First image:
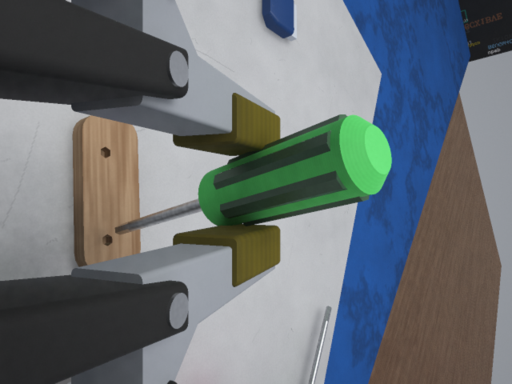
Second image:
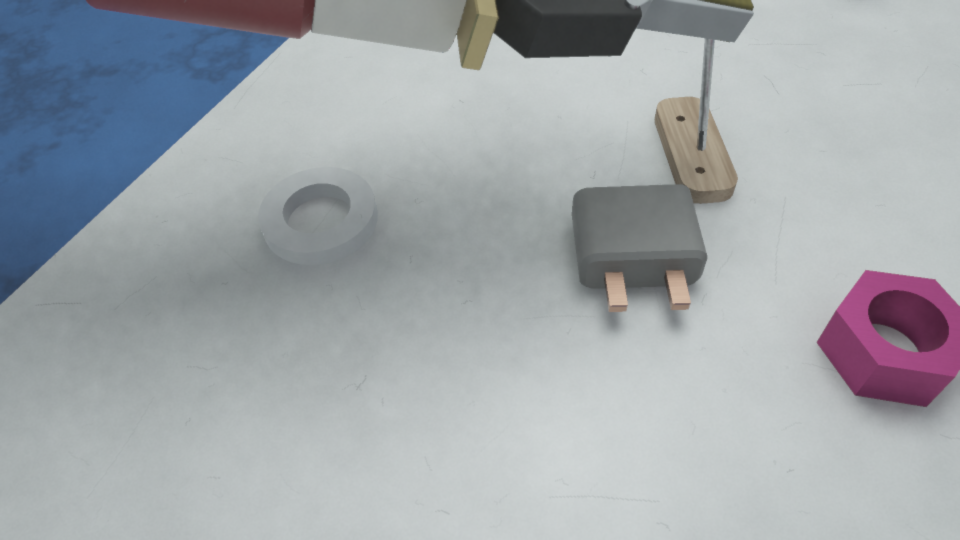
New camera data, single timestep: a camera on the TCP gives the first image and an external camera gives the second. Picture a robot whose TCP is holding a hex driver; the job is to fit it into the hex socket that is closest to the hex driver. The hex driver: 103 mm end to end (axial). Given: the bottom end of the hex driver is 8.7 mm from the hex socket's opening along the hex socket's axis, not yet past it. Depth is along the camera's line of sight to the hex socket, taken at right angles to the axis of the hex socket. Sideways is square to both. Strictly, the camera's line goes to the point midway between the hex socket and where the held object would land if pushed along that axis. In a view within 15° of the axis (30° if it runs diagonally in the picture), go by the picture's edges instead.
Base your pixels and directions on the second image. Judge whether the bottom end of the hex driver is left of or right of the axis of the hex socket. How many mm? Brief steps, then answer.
Tip at (701, 148), hex socket at (700, 170)
Gap along the axis ≈ 8.7 mm
Pushed straight in, it lands at (696, 164)
Its miss has a component of 4.7 px left
Scale that way ≈ 2.48 px/mm
Offset = 4.7 / 2.48 = 1.9 mm
Final answer: Left, 1.9 mm
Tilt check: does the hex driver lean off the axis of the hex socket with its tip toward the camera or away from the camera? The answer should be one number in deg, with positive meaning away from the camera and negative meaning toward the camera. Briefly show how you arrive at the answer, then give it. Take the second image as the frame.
Tip at (701, 148)
30 mm back along its center line: (706, 84)
If it were straight, that would be at (717, 89)
The difference has a component of 3.2 px away from the camera
At about 1.64 px/mm, that's 3.2 / 1.64 = 2.0 mm
Its back end leans asin(2.0 / 30) = 4° that way, so its tip points toward the camera
Final answer: -4
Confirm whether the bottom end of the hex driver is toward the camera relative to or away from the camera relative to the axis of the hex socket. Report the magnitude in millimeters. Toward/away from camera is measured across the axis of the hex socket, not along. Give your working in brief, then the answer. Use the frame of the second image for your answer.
The second image: tip at (701, 148), hex socket at (700, 170)
The first image: tip at (119, 230), hex socket at (107, 240)
Let g be the gap along the axis, d the offset away from the second image's camera, and s the offset to the right in the second image
s ≈ -1.9 mm
In the second image it looks 8.5 mm out along the axis: 0.74 g + 0.67 d = 8.5
In the first image it looks -3.5 mm across the axis (down is positive): -0.93 d + 0.37 s = -3.5
Solving: g = 8.8 mm, d = 3.0 mm
Final answer: Away, 3.0 mm
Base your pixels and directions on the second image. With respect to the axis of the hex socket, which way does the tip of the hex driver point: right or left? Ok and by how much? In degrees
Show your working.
Tip at (701, 148)
30 mm back along its center line: (706, 84)
If it were straight, that would be at (717, 89)
The difference has a component of 11.7 px left
At about 2.73 px/mm, that's 11.7 / 2.73 = 4.3 mm
Its back end leans asin(4.3 / 30) = 8° that way, so its tip points right
Final answer: Right, 8 degrees
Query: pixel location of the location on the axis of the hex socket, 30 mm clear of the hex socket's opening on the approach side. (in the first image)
(156, 239)
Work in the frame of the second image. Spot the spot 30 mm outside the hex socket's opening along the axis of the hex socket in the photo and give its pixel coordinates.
(715, 113)
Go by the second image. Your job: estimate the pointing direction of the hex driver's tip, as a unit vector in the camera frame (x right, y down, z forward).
[0.15, 0.69, 0.70]
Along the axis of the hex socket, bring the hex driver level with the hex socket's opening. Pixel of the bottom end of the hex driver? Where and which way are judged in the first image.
(106, 230)
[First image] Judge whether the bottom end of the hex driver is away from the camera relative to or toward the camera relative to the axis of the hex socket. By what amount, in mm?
Toward, 0.5 mm
